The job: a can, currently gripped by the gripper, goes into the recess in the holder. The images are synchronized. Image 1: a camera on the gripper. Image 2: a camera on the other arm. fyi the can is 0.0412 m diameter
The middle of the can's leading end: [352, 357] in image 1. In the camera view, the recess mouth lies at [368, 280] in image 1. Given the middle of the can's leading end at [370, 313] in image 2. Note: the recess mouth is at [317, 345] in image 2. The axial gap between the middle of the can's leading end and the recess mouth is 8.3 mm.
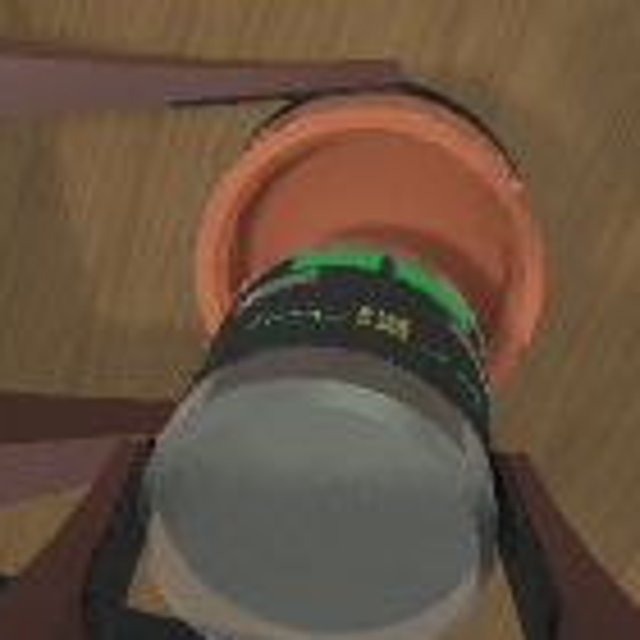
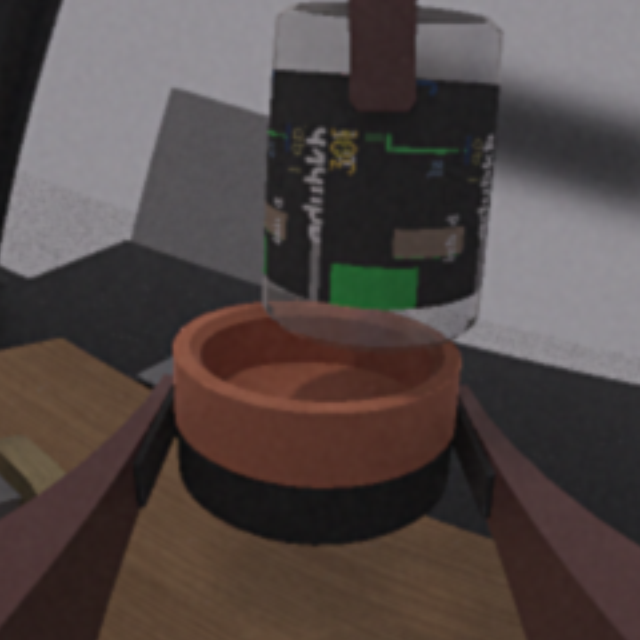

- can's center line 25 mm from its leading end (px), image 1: [337, 427]
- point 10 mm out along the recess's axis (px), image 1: [365, 301]
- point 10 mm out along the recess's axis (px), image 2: [319, 297]
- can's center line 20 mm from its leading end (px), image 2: [377, 212]
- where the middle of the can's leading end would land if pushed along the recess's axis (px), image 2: [368, 353]
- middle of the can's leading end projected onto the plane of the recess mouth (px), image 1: [354, 337]
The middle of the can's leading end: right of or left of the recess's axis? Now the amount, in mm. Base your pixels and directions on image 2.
10.0 mm right
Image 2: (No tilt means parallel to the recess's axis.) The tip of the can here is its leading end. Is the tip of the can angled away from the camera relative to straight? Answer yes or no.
yes
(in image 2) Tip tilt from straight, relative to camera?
1.5° away from the camera.
